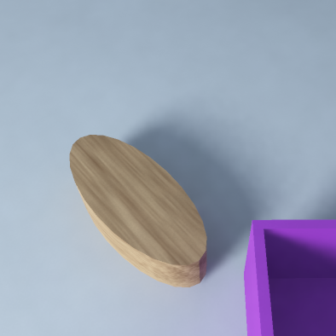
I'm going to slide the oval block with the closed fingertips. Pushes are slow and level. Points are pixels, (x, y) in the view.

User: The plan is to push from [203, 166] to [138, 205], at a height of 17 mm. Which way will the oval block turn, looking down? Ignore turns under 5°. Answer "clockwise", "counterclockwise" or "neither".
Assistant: clockwise
